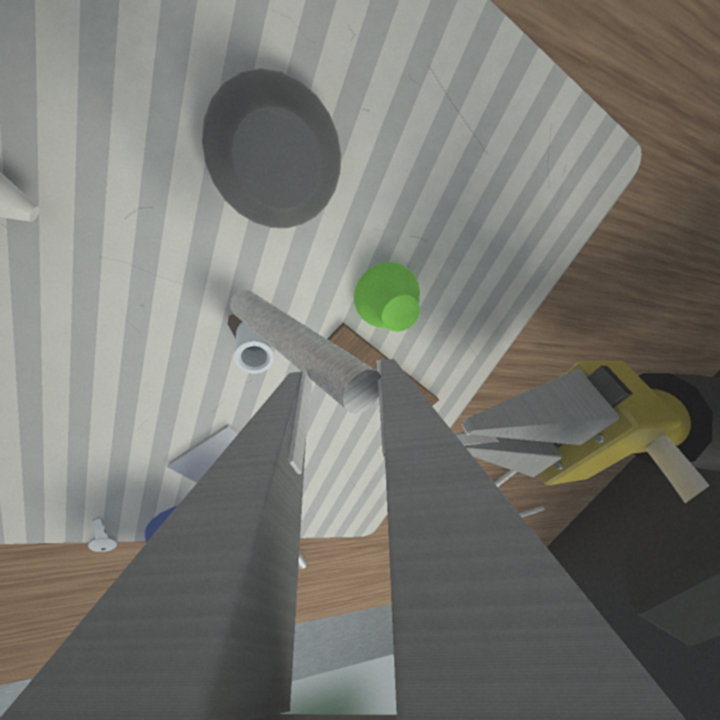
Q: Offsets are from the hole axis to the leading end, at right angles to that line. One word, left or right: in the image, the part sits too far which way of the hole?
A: left
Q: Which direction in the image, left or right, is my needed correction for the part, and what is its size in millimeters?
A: Right, 5.2 mm
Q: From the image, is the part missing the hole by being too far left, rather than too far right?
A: Yes
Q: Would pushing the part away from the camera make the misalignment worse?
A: No
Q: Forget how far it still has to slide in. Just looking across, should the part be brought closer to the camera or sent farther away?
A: farther away
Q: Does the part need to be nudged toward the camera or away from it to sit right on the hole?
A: Away from it
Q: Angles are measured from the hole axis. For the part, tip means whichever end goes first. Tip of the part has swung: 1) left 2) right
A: 1
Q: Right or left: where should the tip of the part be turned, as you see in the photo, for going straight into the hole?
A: right
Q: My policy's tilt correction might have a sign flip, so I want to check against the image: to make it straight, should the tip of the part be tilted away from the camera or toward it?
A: The tip should be tilted toward the camera.
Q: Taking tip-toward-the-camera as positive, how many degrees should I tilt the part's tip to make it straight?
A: 10 degrees
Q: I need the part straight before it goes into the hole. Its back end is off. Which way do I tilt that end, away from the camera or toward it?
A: Away from the camera.
